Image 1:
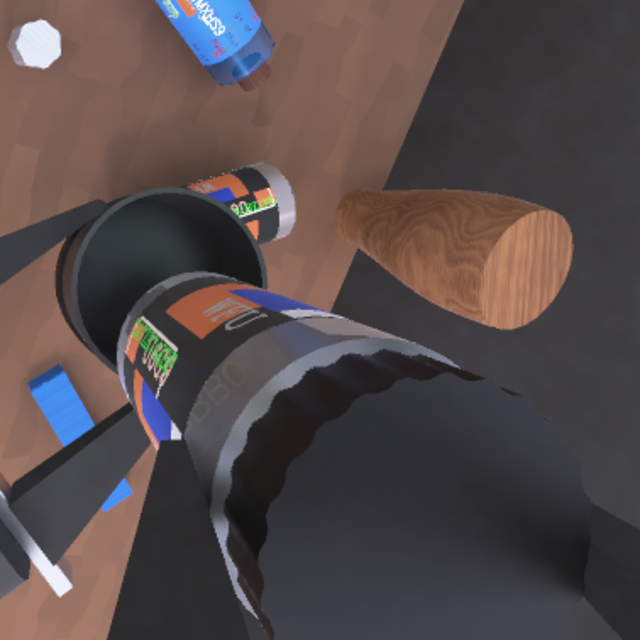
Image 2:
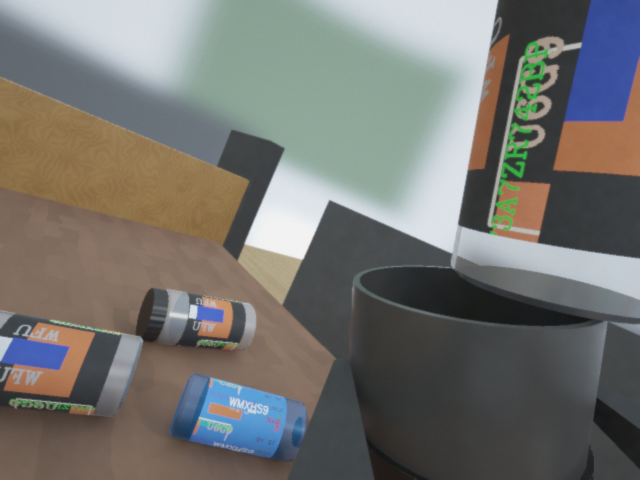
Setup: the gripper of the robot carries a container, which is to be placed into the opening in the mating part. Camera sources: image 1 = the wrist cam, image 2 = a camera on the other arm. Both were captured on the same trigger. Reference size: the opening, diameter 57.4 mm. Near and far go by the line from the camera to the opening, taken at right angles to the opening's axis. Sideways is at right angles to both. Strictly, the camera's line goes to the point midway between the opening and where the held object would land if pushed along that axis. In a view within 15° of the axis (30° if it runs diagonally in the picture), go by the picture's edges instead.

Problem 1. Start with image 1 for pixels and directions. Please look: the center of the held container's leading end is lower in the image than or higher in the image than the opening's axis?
lower
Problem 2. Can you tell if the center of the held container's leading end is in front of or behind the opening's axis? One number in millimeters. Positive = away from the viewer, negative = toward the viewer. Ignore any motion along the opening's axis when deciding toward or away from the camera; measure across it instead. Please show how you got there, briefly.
Image 1: leading end at [196, 352], opening at [171, 287]
Image 2: leading end at [548, 288], opening at [464, 287]
Let g be the gap along the axis, d the offset away from image 1's camera, and s the offset downward in image 1
s ≈ 14.9 mm
In image 1 it looks 11.1 mm out along the axis: 0.27 g + 0.95 d - 0.15 s = 11.1
In image 2 it looks 2.7 mm out along the axis: 0.98 g + 0.18 d - 0.12 s = 2.7
Solving: g = 2.1 mm, d = 13.4 mm
=> 13.4
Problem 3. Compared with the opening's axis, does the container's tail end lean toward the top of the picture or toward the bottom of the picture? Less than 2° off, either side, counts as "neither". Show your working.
Leading end at [196, 352]
50 mm back along its center line: [267, 412]
If it were straight, that would be at [268, 392]
The difference has a component of 19.0 px toward the bottom of the picture
At about 4.78 px/mm, that's 19.0 / 4.78 = 4.0 mm
Its tail end leans asin(4.0 / 50) = 5° that way, so its leading end points toward the top of the picture
=> down
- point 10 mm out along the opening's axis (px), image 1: [181, 290]
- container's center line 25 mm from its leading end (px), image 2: [571, 191]
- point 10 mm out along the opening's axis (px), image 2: [467, 251]
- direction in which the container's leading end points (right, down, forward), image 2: [-0.11, 0.98, 0.17]
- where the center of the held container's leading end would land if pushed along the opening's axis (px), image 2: [547, 295]
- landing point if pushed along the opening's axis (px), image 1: [194, 350]
